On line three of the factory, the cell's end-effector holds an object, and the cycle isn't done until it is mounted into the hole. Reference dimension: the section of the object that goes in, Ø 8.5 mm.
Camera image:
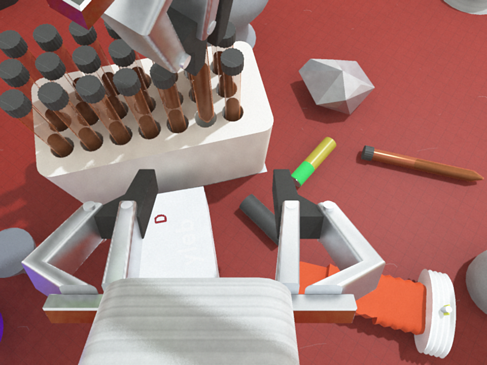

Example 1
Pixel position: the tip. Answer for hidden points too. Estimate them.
(207, 121)
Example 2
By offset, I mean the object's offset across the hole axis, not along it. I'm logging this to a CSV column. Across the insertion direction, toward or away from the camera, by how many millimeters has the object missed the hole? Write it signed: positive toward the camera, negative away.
3.6
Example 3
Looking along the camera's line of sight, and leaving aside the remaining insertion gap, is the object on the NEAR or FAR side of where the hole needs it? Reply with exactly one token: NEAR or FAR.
NEAR
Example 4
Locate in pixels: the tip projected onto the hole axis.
(205, 115)
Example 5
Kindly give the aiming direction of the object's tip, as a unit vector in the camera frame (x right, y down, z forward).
[-0.02, 0.32, 0.95]
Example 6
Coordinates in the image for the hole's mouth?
(205, 117)
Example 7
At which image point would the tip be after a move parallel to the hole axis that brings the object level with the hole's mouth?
(207, 122)
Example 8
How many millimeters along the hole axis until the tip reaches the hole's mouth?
2.1 mm
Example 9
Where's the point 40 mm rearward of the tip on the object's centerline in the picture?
(201, 78)
